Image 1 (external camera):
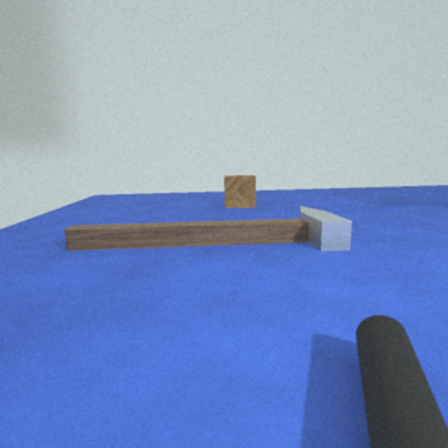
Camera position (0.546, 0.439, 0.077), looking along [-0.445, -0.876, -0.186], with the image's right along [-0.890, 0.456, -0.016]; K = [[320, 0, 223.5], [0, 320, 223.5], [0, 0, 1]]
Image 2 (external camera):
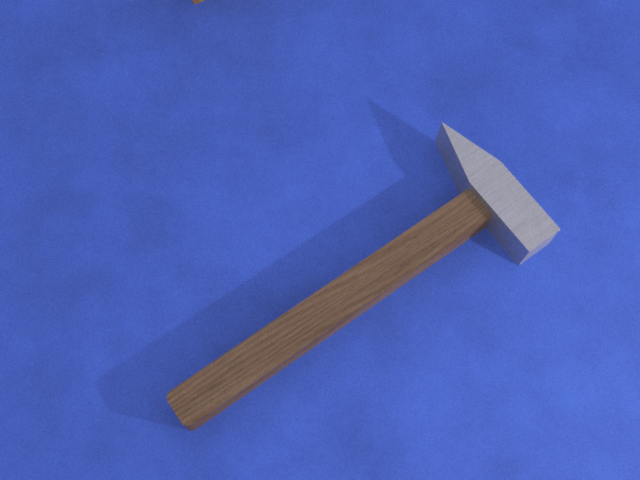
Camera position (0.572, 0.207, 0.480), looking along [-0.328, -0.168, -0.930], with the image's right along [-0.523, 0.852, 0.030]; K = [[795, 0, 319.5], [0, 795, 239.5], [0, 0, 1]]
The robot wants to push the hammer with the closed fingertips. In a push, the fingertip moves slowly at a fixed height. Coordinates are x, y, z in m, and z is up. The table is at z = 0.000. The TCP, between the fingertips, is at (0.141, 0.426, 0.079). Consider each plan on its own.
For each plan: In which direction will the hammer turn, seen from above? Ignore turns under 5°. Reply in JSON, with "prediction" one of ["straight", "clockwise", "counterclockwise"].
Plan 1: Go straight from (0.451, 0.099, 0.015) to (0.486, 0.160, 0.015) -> {"prediction": "counterclockwise"}
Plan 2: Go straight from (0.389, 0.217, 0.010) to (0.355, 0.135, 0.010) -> {"prediction": "clockwise"}
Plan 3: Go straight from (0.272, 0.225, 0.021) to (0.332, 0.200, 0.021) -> {"prediction": "straight"}
